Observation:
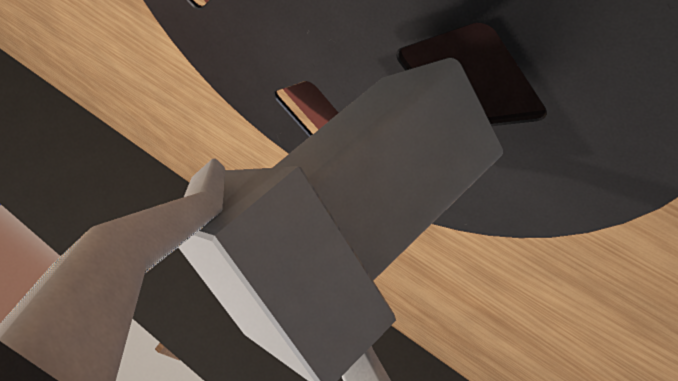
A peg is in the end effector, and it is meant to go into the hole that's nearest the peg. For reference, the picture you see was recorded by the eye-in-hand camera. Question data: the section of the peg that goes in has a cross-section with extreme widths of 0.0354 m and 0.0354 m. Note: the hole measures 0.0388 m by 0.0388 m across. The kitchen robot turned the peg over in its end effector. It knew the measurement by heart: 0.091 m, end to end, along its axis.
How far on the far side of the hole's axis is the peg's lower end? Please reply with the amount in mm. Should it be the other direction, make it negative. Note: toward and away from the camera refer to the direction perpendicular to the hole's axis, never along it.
2.0
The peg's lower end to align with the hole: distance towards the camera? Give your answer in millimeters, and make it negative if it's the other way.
2.0
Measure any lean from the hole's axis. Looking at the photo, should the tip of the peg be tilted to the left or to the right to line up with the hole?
To the left.
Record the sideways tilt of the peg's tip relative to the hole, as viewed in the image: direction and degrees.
Right, 10°
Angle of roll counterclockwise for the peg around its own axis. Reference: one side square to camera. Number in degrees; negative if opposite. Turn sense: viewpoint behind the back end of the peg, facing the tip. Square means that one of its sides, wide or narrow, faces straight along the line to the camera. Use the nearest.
-24
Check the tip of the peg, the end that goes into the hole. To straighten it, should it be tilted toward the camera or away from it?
Toward the camera
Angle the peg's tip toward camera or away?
toward
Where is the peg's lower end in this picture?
(437, 115)
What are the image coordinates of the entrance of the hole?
(466, 83)
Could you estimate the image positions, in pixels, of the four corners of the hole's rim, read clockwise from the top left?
(392, 52), (486, 20), (550, 118), (451, 129)
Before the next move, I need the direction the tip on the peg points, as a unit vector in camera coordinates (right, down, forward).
[0.74, -0.61, 0.27]
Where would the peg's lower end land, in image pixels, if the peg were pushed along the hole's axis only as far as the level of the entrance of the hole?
(460, 84)
